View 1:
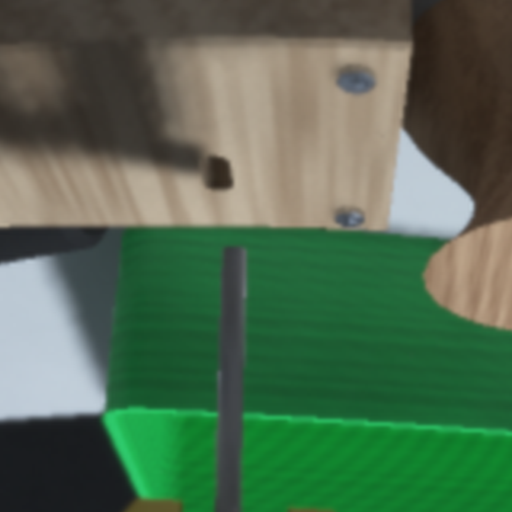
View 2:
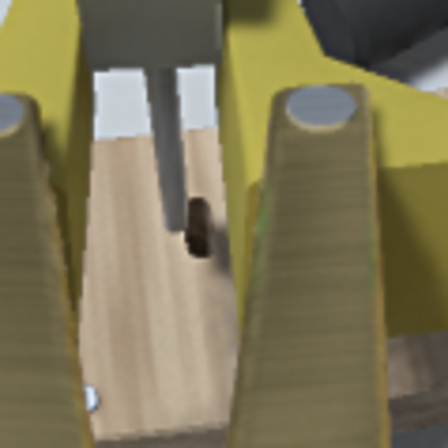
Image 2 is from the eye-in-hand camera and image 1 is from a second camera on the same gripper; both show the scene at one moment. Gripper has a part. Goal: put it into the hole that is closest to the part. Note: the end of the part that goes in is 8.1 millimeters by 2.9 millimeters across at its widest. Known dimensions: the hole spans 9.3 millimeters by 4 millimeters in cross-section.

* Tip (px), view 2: [175, 203]

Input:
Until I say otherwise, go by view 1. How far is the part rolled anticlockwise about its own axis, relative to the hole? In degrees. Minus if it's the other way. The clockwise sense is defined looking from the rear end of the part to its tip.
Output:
-6
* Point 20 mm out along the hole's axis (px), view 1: [204, 319]
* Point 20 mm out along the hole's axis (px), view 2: [201, 166]
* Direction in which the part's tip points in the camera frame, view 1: [0.01, -0.98, 0.18]
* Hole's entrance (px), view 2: [198, 227]
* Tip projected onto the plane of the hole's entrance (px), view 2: [175, 240]
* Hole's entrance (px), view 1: [216, 173]

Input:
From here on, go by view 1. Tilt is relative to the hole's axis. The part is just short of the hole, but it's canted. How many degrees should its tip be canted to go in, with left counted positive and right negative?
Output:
-2°

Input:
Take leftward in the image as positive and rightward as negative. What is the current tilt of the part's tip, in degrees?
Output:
2°
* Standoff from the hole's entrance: 1.3 cm
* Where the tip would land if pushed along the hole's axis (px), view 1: [240, 168]
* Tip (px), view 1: [234, 260]
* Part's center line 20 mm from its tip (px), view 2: [168, 133]

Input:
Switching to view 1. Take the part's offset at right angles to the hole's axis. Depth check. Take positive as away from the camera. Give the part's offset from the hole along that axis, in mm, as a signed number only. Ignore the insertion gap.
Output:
-2

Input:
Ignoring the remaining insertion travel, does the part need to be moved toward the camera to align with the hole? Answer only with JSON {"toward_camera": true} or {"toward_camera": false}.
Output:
{"toward_camera": false}
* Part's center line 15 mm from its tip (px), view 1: [230, 378]
